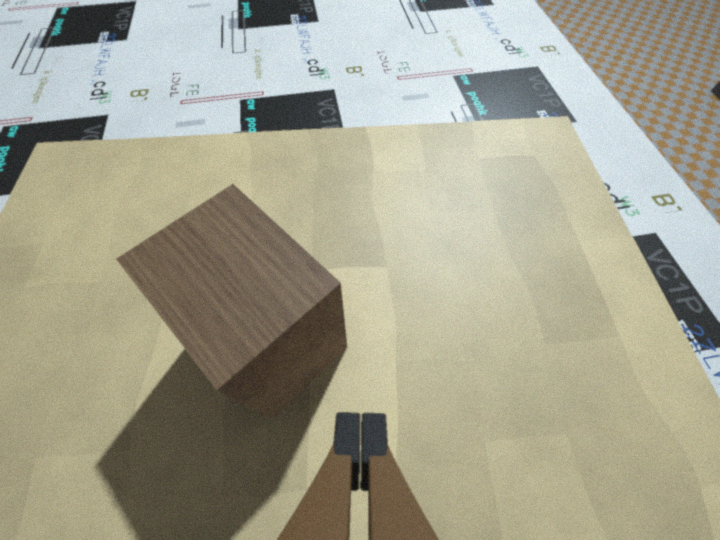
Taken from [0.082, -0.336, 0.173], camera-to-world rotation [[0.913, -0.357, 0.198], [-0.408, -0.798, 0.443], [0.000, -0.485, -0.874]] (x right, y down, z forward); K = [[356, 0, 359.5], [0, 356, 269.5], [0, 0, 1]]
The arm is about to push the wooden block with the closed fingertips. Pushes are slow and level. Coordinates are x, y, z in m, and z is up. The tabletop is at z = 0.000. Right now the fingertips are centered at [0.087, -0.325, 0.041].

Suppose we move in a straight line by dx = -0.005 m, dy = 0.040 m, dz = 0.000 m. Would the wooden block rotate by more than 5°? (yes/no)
yes
